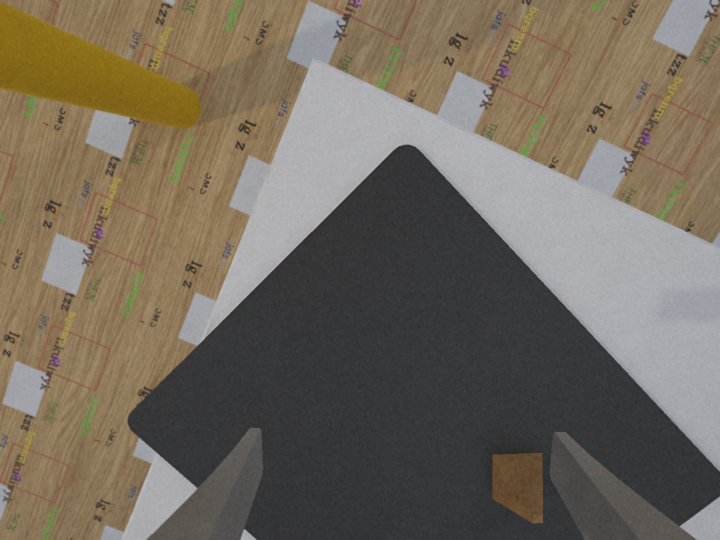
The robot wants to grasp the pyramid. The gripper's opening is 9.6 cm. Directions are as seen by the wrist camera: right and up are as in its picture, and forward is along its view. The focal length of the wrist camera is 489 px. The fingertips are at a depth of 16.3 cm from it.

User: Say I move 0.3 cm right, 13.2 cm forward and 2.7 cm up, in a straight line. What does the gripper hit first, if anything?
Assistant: Nothing

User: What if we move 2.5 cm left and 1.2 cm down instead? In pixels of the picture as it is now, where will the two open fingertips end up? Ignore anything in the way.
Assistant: (186, 486) and (475, 490)

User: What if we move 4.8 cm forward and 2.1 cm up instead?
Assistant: (284, 361) and (507, 363)

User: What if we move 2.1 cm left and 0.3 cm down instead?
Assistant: (200, 457) and (488, 461)

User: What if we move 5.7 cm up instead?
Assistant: (262, 278) and (551, 280)

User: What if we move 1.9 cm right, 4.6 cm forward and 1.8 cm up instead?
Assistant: (328, 368) and (554, 371)

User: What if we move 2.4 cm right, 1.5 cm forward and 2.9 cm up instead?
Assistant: (336, 354) and (601, 357)
